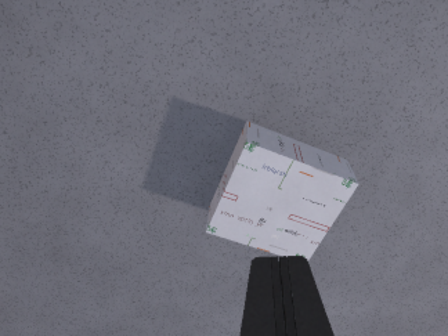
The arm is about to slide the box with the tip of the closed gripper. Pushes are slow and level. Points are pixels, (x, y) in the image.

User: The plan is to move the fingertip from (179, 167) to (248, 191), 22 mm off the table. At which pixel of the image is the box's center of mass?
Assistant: (277, 195)

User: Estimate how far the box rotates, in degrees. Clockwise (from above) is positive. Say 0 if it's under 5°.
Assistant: 0
